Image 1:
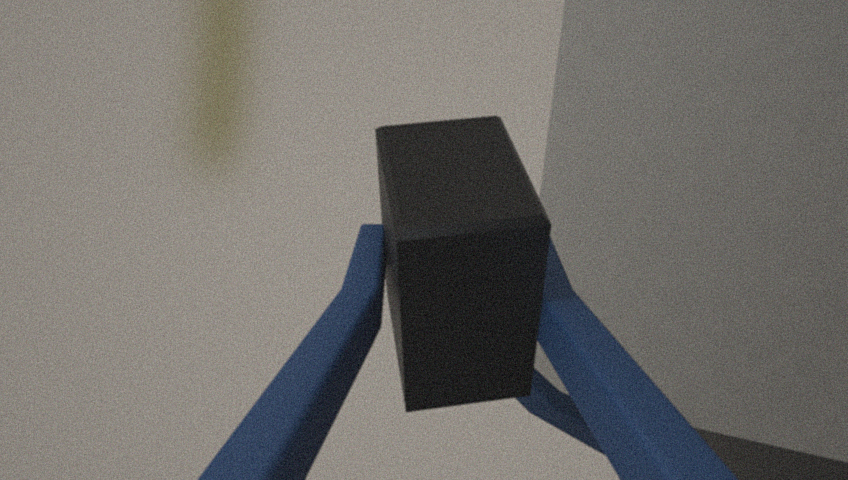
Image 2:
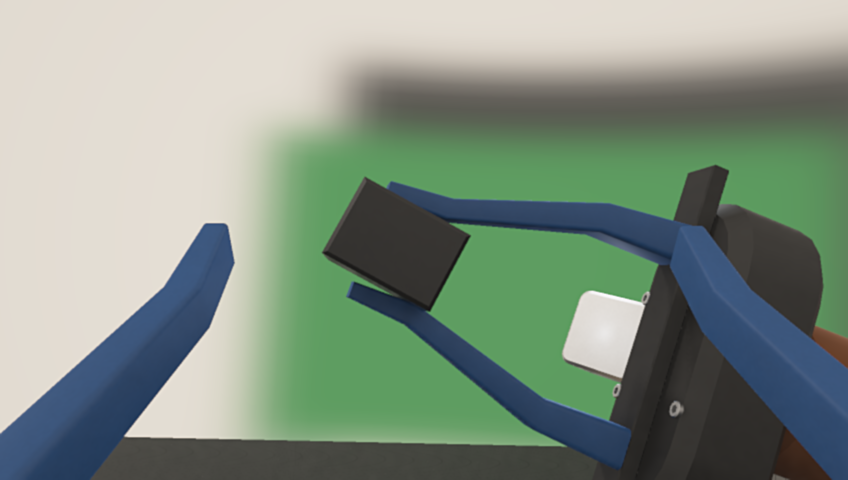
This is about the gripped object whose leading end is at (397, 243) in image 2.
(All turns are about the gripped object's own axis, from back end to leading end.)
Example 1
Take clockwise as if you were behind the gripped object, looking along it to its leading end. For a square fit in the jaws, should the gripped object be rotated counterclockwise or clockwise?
clockwise
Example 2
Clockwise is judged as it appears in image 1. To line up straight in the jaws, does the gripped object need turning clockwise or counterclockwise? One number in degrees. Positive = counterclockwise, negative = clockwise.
-9
